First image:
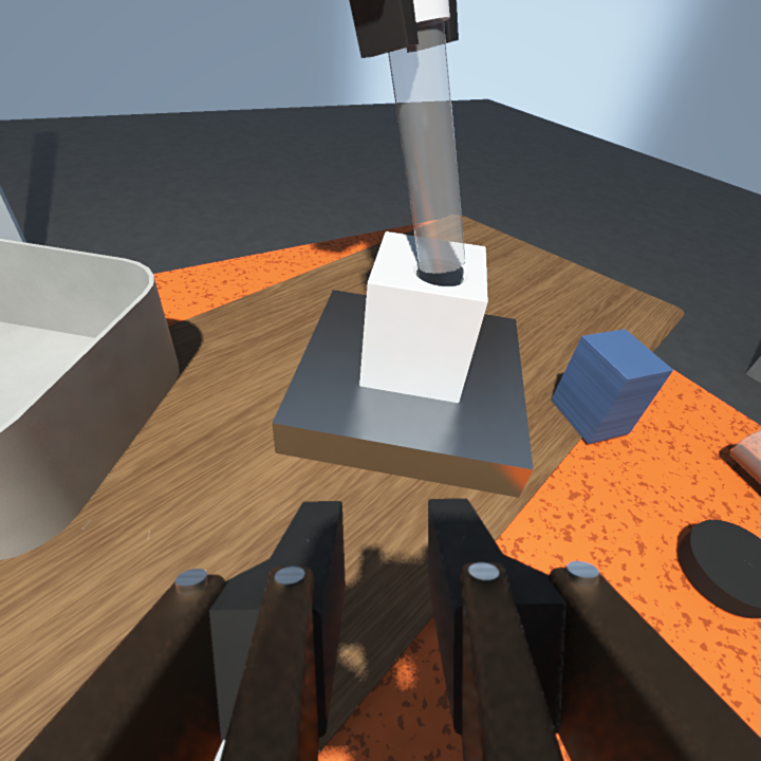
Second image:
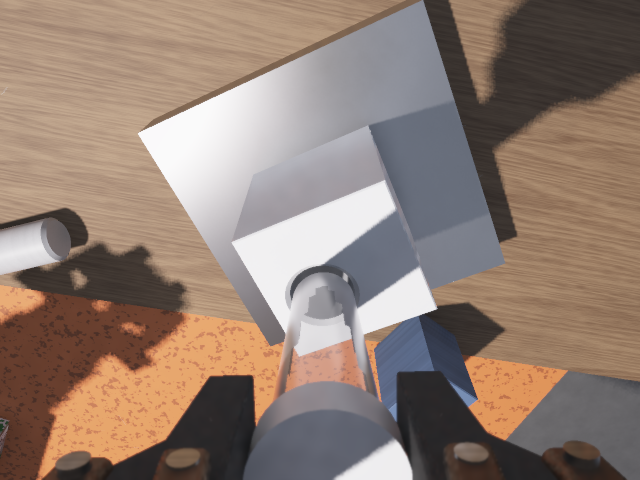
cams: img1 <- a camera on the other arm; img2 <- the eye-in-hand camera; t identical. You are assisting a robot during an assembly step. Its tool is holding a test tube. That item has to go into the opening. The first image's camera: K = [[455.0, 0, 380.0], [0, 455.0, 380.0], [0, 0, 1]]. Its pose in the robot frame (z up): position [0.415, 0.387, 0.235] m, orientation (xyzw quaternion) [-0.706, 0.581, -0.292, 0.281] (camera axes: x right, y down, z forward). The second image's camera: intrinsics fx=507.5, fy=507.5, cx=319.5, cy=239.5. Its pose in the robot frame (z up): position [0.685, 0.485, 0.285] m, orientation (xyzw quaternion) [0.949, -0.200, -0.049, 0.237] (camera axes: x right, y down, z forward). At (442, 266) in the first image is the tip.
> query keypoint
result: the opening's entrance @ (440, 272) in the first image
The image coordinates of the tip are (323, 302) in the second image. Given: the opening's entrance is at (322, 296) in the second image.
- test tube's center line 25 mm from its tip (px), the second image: (324, 322)
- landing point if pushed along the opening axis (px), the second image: (323, 296)
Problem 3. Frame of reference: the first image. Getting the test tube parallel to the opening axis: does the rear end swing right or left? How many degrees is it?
17.4° right
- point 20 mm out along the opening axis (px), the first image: (447, 237)
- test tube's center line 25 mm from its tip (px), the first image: (437, 218)
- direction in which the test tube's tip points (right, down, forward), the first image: [0.19, 0.83, 0.53]
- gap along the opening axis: 3.7 mm
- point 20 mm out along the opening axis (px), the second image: (322, 327)
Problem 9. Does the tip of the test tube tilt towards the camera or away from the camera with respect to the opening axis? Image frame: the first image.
towards
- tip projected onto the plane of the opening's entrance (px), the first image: (441, 272)
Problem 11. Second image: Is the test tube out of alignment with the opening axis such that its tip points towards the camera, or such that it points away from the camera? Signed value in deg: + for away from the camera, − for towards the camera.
18.7
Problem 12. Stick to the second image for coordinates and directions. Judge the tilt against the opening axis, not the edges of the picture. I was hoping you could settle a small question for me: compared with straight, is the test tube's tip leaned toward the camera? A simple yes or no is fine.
No
